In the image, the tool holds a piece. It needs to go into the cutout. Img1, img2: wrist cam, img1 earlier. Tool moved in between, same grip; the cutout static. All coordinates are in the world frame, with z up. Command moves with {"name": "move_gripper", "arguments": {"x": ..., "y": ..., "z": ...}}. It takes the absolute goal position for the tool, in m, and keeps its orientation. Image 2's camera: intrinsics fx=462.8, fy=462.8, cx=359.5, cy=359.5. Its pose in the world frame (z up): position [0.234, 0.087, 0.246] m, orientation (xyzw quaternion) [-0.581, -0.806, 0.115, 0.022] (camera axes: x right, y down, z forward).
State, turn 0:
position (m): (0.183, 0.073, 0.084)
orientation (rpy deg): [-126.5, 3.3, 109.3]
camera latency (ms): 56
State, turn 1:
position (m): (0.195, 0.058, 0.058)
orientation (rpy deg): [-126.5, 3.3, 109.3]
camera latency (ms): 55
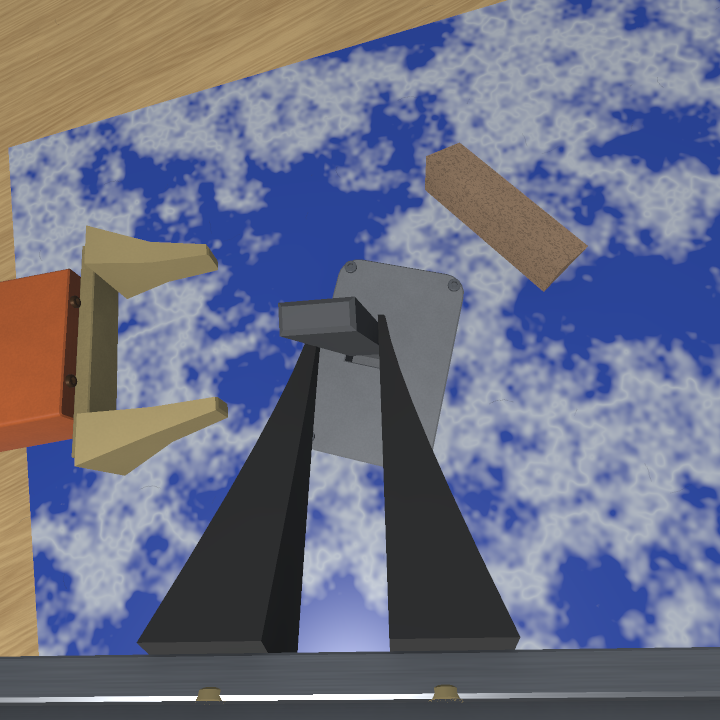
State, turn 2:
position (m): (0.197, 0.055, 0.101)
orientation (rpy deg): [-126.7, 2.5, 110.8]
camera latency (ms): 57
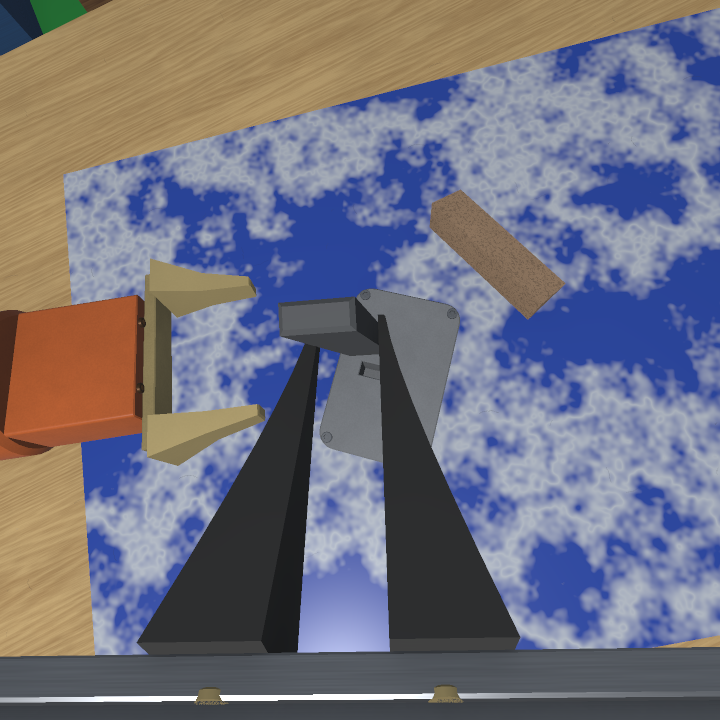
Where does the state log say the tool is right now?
(0.197, 0.055, 0.101)

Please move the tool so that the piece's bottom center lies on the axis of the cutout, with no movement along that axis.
{"name": "move_gripper", "arguments": {"x": 0.197, "y": 0.053, "z": 0.101}}

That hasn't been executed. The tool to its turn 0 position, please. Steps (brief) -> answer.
Now at (0.197, 0.055, 0.101)
Move by (-0.014, 0.018, -0.017)
x: 0.197 - 0.014 = 0.183
y: 0.055 + 0.018 = 0.073
z: 0.101 - 0.017 = 0.084
Final answer: {"name": "move_gripper", "arguments": {"x": 0.183, "y": 0.073, "z": 0.084}}

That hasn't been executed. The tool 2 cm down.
{"name": "move_gripper", "arguments": {"x": 0.197, "y": 0.055, "z": 0.081}}

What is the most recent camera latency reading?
57 ms
